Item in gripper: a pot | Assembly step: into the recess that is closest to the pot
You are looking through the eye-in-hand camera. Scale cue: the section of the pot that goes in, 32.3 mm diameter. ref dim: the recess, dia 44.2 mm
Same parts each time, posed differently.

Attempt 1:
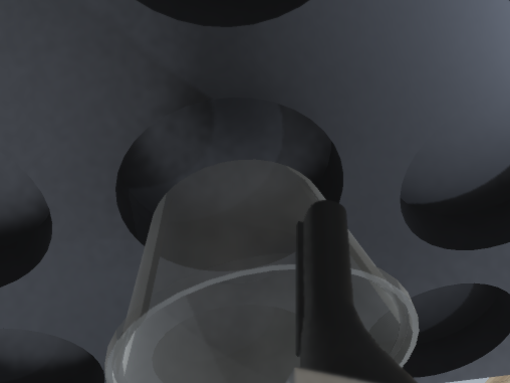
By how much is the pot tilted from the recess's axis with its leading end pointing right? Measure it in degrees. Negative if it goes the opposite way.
-1.9
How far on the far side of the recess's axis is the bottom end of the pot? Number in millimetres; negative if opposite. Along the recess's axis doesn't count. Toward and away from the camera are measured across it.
-1
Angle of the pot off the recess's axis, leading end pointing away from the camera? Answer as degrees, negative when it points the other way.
-1.7

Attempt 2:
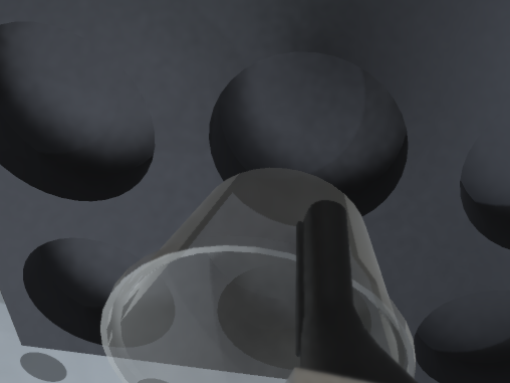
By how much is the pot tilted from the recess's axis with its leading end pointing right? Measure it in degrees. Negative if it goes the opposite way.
0.1
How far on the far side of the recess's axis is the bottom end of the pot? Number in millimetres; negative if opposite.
1
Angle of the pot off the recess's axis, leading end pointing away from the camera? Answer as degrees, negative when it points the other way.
-0.5

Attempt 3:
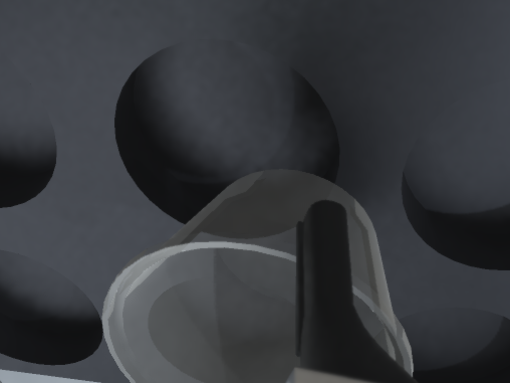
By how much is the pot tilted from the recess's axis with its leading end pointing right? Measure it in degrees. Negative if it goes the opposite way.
4.5
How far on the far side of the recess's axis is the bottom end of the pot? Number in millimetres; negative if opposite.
6

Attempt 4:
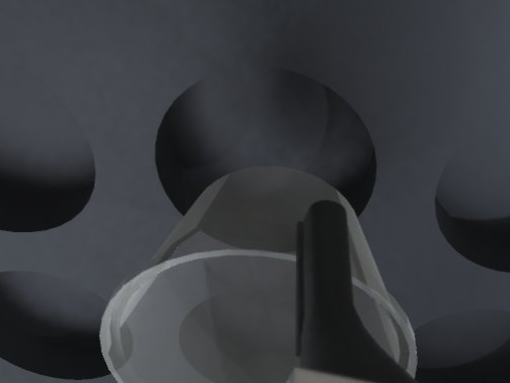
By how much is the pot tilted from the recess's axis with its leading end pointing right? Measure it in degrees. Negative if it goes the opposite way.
0.0
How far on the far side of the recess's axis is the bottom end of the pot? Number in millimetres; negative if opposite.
4
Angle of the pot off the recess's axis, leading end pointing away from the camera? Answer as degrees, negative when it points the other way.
0.0

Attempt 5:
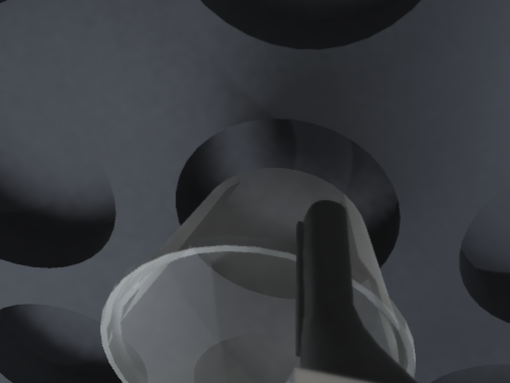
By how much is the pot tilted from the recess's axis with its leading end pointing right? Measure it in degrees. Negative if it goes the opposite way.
0.0
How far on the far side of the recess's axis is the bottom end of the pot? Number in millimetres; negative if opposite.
0
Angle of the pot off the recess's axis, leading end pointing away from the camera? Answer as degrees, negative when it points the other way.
0.0
